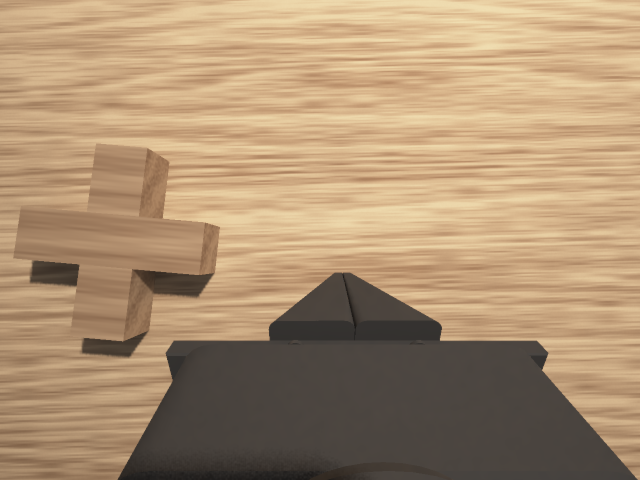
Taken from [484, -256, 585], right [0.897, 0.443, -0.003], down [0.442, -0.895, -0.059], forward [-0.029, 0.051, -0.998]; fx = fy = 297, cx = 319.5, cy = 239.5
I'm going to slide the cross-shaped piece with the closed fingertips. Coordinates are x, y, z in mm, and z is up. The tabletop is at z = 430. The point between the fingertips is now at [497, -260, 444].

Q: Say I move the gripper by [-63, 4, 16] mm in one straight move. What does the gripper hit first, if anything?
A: Nothing

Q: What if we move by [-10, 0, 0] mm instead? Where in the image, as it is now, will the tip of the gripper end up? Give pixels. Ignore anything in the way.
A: [323, 267]
